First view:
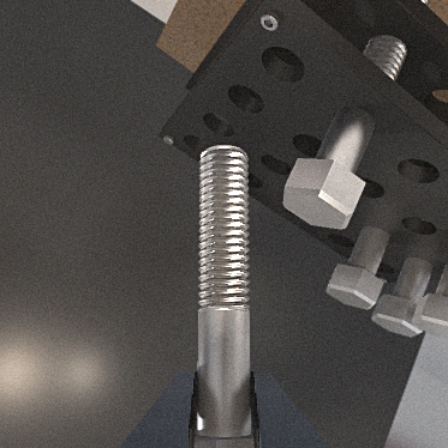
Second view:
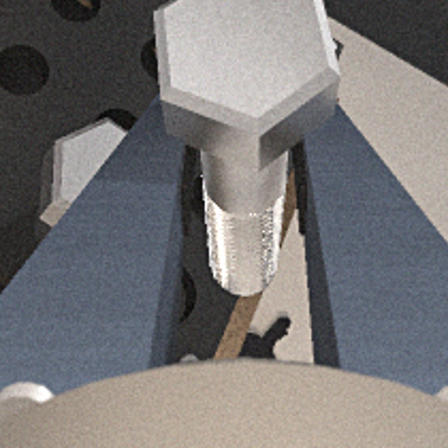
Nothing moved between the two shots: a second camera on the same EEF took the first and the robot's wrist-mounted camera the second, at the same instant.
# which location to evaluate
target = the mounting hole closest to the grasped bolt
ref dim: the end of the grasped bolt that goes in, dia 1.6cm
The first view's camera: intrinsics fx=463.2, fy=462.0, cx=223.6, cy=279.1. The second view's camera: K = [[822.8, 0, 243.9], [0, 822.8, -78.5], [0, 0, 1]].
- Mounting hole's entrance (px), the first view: (282, 65)
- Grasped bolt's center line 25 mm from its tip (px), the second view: (244, 224)
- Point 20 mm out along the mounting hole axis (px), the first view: (259, 111)
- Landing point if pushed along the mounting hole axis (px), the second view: (180, 303)
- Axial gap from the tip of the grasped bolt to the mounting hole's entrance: 41.3 mm
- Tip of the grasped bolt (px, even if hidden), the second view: (244, 262)
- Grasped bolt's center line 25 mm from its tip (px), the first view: (224, 228)
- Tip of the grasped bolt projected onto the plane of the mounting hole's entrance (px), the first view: (274, 56)

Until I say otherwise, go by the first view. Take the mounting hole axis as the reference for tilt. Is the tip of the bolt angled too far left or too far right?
Too far left

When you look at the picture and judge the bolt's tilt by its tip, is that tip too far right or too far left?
The tip is too far left.

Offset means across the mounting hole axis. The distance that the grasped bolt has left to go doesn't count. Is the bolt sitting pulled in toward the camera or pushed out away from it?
Pulled in toward the camera, 1.5 mm.

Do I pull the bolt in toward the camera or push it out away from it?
Push it out away from the camera, 1.5 mm.
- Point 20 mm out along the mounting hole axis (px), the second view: (196, 273)
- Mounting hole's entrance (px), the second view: (168, 292)
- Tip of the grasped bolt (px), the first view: (224, 155)
